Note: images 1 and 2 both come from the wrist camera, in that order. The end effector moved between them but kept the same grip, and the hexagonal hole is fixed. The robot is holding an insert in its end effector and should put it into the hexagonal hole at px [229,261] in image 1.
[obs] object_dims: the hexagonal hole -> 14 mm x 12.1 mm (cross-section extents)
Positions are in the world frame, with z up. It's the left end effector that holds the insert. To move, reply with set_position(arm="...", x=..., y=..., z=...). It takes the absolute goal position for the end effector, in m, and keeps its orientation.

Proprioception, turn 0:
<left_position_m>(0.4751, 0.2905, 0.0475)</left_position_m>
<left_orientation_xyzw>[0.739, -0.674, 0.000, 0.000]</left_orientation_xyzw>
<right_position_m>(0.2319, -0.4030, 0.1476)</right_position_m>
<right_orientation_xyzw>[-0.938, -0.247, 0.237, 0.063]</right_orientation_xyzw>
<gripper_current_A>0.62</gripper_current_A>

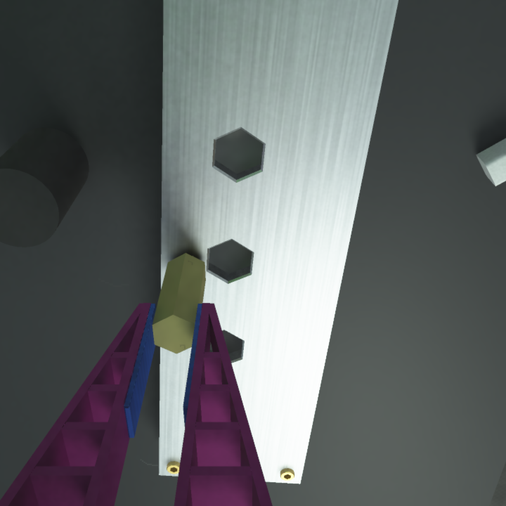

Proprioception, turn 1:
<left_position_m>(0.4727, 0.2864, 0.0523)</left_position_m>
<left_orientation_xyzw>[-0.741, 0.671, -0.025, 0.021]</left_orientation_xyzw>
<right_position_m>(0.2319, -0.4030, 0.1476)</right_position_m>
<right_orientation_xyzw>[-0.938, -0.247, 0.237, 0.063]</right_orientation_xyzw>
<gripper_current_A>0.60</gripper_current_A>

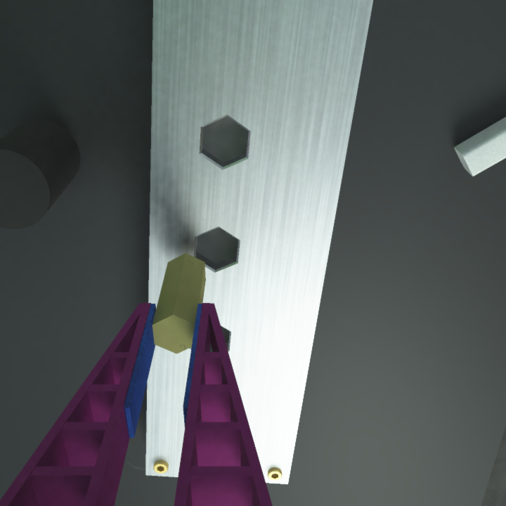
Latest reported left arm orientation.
[-0.741, 0.671, -0.025, 0.021]
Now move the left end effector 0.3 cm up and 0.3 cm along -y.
set_position(arm="left", x=0.4727, y=0.2834, z=0.0553)
